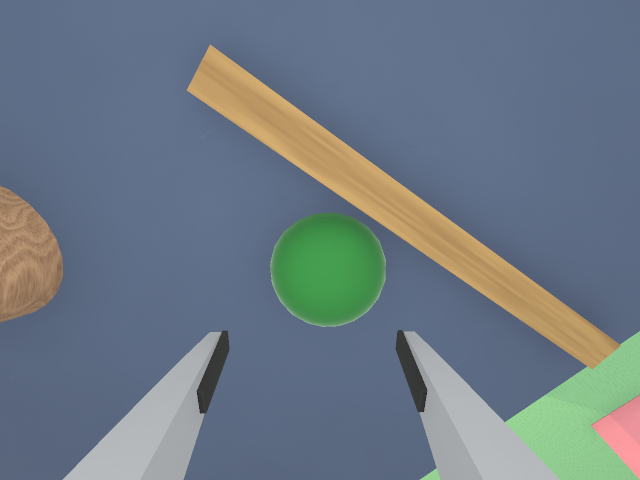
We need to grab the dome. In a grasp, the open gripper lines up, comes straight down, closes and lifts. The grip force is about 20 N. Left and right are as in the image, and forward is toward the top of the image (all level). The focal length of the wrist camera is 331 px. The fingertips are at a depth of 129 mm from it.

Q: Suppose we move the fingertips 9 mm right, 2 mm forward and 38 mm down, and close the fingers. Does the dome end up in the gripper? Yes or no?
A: No
